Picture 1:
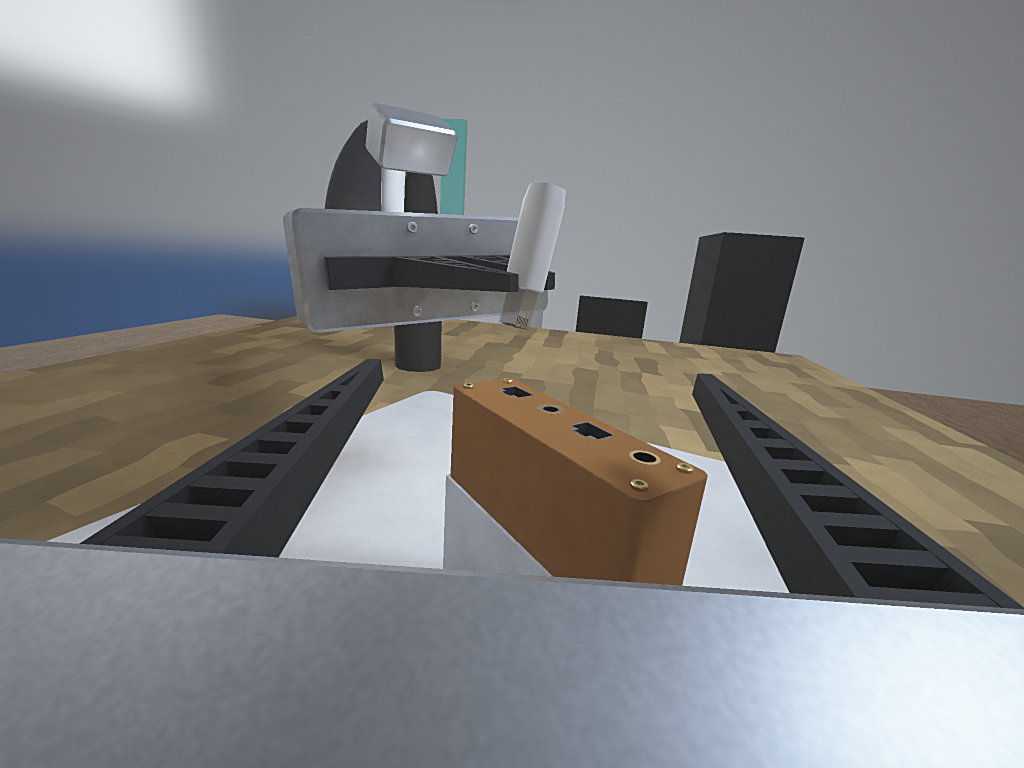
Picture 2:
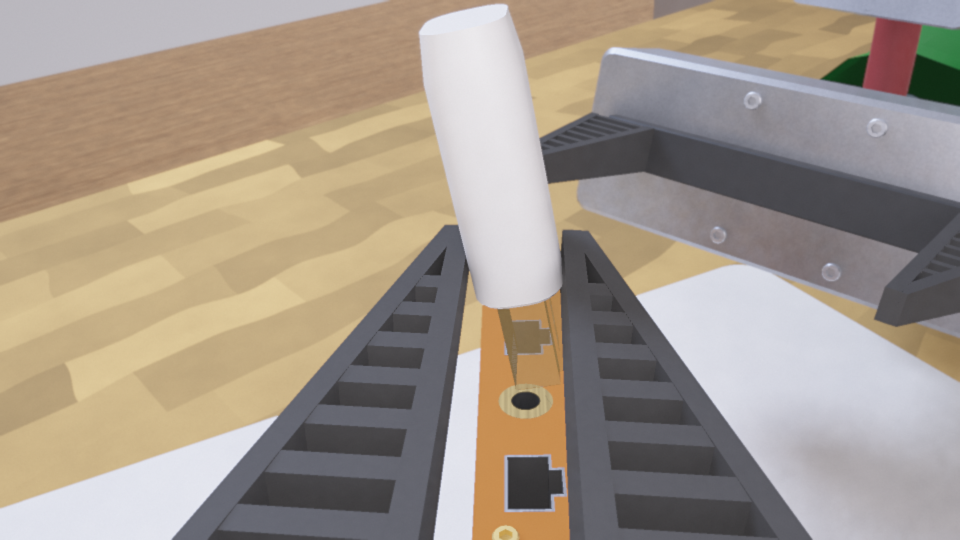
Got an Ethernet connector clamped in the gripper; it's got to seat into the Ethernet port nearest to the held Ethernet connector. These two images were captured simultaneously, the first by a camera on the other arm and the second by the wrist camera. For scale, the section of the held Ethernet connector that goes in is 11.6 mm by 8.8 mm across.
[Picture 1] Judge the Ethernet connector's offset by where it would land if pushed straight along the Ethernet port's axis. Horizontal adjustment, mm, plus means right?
3.3 mm

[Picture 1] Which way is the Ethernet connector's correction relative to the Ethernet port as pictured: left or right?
Right

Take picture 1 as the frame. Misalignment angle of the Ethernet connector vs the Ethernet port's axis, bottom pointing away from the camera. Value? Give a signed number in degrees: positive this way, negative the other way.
-4

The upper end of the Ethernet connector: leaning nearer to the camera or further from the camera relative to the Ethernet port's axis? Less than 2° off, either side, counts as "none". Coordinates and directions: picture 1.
further

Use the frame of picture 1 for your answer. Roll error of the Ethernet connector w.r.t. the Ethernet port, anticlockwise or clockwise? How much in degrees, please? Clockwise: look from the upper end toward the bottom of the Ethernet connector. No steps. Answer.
clockwise, 2°

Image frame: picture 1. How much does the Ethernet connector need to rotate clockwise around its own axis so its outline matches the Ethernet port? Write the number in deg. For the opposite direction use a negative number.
-2

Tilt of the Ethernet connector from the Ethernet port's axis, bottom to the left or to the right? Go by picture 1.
left

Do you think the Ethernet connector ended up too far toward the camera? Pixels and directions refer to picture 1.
No

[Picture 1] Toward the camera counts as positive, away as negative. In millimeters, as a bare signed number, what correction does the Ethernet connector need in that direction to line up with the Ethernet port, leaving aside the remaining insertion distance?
1.3
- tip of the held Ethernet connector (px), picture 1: (514, 325)
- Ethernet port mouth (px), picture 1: (517, 391)
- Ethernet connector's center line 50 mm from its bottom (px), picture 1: (545, 194)
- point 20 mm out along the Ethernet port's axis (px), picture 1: (520, 344)
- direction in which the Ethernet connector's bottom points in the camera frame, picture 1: [-0.23, 0.94, 0.23]
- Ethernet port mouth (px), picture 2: (528, 482)
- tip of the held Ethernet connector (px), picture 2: (538, 365)
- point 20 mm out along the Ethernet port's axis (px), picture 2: (526, 390)
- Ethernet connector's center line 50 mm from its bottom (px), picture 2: (468, 39)
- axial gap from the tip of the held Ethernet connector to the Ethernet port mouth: 27.2 mm
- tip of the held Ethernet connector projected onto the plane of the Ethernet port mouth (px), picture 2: (540, 495)
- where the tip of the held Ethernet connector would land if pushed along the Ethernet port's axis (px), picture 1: (509, 390)

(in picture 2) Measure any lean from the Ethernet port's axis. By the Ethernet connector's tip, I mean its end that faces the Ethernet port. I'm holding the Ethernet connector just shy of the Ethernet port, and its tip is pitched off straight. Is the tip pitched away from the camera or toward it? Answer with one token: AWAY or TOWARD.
TOWARD

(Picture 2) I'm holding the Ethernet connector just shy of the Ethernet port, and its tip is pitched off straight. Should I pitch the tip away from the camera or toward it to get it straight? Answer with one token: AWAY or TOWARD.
AWAY

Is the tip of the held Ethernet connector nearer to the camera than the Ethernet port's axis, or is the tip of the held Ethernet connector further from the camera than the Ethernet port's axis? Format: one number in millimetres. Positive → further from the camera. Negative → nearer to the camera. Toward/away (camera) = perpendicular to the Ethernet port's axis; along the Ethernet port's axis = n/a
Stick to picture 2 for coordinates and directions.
-2.9

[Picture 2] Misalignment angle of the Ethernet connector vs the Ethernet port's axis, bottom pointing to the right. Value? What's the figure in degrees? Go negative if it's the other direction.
10

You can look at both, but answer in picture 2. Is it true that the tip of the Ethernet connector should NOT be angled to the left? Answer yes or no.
no
